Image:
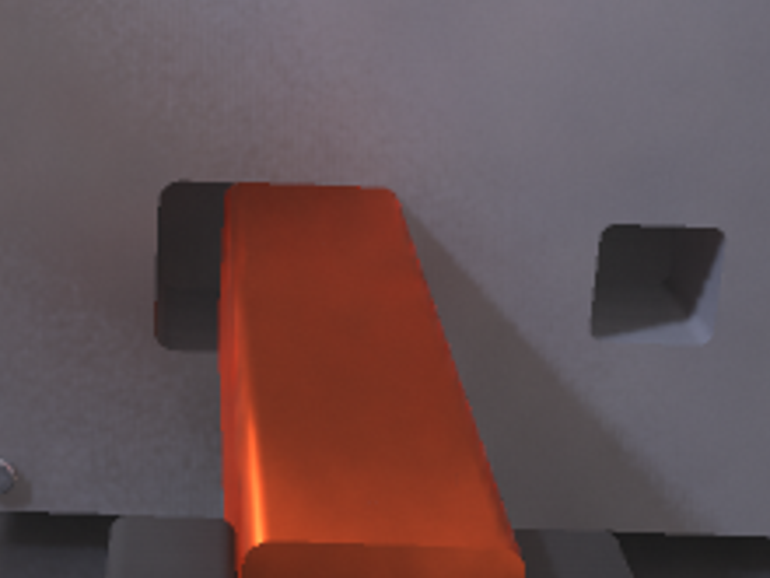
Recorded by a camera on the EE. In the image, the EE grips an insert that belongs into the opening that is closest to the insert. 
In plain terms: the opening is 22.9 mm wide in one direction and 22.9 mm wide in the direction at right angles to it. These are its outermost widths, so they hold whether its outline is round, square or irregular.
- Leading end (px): (307, 266)
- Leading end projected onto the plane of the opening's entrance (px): (307, 266)
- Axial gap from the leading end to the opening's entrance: 0.2 mm
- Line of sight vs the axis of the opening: 22°
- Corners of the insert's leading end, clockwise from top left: (225, 181), (400, 188), (387, 349), (217, 343)
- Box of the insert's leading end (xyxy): [217, 181, 400, 349]
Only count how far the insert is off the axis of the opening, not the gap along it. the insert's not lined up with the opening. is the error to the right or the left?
to the right
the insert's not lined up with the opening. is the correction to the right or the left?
to the left
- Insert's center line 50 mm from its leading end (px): (339, 454)
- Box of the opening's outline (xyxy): [153, 180, 343, 356]
